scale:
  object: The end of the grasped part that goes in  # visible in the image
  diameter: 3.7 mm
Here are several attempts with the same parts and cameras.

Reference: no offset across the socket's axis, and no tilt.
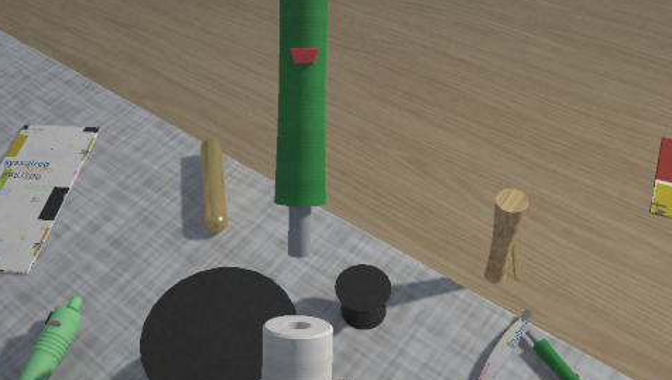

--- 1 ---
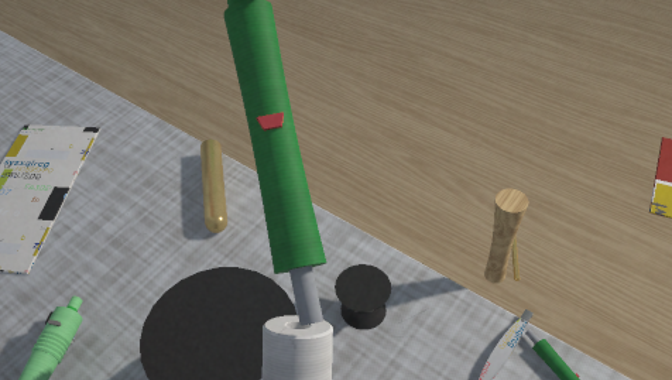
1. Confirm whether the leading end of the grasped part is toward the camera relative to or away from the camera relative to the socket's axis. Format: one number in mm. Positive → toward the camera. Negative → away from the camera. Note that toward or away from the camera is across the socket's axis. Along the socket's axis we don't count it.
7.2
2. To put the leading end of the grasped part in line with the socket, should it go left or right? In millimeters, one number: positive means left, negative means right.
2.3
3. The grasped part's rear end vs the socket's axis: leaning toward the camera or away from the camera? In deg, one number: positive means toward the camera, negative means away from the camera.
-17

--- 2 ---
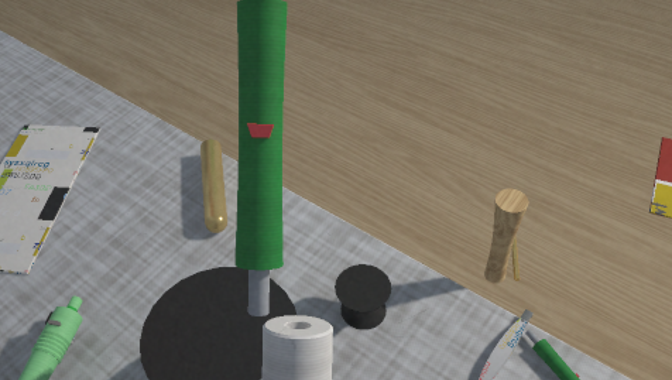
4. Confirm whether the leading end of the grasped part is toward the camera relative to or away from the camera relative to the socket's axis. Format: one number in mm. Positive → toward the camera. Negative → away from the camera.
-5.8
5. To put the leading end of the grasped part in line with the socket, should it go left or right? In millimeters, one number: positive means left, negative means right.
-6.8
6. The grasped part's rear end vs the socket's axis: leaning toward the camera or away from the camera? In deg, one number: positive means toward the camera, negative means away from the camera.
0

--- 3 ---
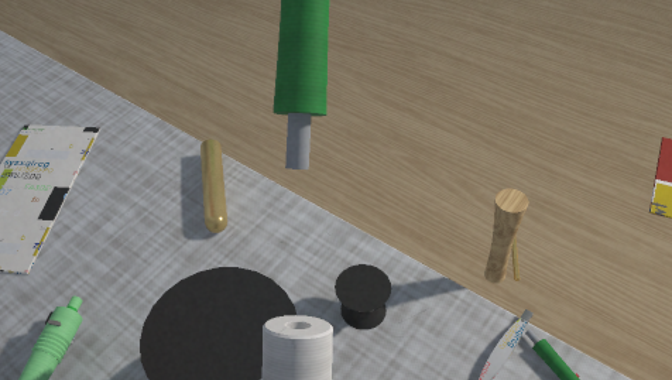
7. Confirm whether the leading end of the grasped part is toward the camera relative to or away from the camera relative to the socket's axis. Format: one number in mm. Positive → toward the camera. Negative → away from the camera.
3.3
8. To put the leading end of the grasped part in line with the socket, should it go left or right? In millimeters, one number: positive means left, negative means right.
-0.6
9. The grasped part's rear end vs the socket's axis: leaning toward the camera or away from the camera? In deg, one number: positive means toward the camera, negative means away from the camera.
-4

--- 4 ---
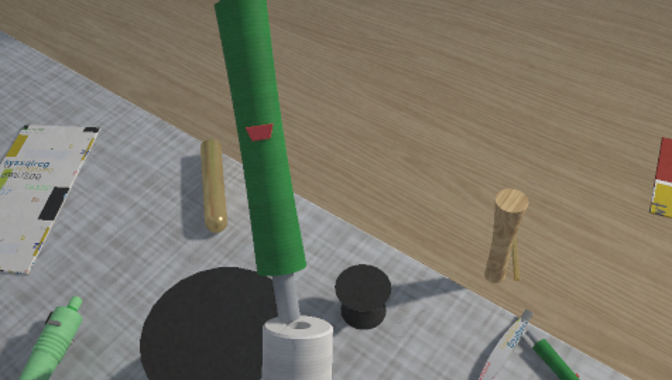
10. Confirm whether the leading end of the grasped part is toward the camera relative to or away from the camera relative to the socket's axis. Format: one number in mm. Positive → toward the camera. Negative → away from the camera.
-2.1
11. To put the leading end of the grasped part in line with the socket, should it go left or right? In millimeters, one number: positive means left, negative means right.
-1.4
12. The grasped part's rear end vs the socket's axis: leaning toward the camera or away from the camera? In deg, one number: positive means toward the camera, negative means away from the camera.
1

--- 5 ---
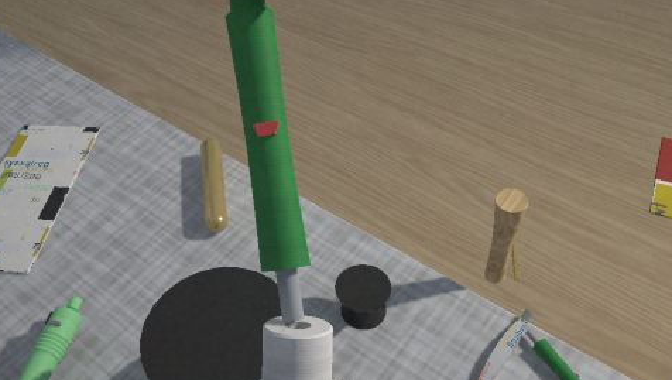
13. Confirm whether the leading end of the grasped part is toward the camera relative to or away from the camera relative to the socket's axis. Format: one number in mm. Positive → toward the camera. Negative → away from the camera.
-0.8
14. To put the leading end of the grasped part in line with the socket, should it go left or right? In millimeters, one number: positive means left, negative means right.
-0.8
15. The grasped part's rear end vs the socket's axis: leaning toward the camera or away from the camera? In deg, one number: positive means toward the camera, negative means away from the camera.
-11

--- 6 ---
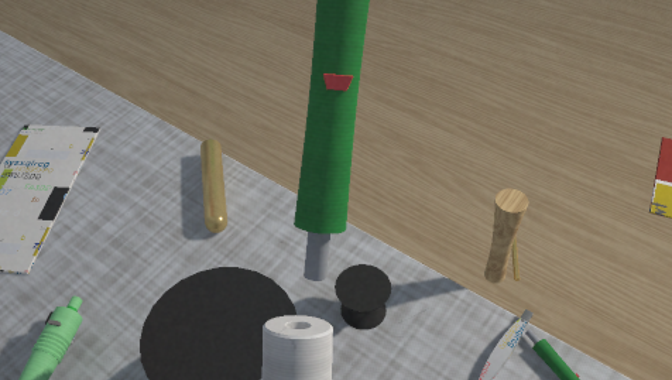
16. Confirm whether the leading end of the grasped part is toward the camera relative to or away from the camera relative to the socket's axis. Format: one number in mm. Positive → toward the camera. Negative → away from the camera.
0.9
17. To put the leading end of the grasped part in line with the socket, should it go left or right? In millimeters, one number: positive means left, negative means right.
2.6
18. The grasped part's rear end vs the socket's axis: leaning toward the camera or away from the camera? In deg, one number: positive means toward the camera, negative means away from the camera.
6

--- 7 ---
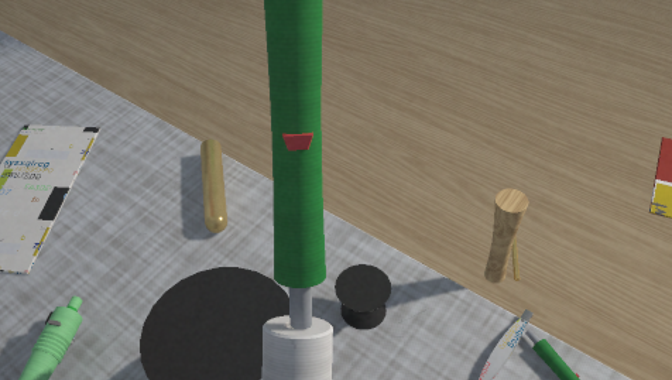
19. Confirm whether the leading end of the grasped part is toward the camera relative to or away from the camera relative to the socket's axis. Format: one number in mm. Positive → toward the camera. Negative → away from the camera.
1.0
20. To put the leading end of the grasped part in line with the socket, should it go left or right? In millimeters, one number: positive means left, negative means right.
0.5
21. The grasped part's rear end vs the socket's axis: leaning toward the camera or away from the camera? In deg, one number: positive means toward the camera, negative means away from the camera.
12
